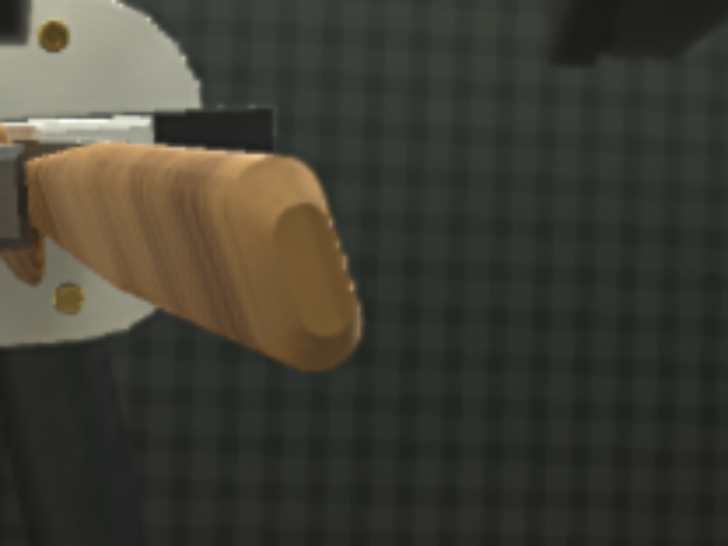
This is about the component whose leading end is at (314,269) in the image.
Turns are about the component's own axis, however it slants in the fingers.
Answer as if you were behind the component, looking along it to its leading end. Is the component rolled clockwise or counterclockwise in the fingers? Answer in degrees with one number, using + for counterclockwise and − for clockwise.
-16
